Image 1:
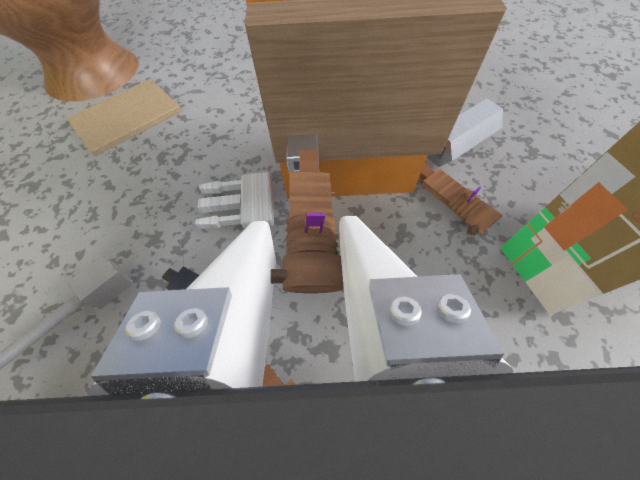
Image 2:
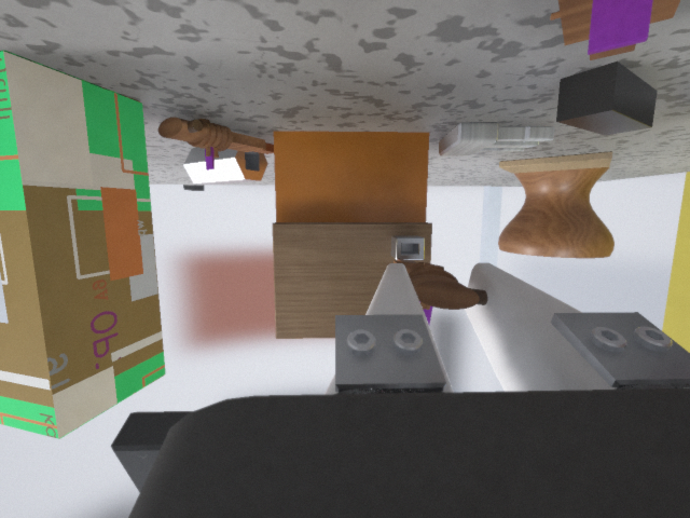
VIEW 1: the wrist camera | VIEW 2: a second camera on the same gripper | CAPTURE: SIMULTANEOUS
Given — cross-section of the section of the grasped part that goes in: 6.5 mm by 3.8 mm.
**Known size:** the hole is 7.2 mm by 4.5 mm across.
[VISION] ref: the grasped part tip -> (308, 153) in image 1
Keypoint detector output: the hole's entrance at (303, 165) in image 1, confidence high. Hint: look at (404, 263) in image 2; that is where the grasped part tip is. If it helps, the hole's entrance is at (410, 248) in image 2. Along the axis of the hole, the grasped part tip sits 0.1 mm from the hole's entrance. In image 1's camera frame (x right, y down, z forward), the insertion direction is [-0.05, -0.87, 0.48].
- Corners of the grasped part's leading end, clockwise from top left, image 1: (299, 149), (317, 150), (316, 158), (299, 157)
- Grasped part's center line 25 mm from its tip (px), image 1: (310, 210)
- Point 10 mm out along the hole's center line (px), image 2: (416, 251)
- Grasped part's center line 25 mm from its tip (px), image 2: (419, 275)
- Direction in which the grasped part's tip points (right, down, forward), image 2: [-0.03, -0.15, 0.99]
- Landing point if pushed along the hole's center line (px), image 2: (404, 263)
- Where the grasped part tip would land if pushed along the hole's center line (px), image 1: (308, 153)
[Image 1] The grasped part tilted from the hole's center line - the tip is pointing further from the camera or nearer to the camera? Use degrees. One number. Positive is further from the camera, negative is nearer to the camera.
0
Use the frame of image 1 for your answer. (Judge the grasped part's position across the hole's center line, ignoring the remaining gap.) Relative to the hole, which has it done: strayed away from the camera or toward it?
toward
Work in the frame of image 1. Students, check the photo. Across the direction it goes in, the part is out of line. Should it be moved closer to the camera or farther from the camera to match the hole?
Farther
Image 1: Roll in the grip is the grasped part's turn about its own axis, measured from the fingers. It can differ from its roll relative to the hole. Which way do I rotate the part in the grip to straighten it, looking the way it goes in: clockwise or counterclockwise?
counterclockwise
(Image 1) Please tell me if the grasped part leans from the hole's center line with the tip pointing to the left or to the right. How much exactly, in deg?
0 degrees
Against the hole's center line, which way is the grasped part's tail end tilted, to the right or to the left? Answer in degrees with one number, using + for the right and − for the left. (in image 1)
0
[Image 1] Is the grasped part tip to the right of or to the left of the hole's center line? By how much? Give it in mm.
2.1 mm right
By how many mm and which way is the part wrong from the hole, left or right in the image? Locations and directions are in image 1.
2.1 mm right
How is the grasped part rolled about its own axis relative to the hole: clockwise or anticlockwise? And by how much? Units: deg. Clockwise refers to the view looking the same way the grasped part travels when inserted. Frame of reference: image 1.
8 degrees clockwise
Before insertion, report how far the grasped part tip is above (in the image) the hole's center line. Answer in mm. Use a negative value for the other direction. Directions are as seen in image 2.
-6.2
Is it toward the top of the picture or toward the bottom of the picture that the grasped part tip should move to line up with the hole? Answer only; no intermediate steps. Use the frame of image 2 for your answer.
Up
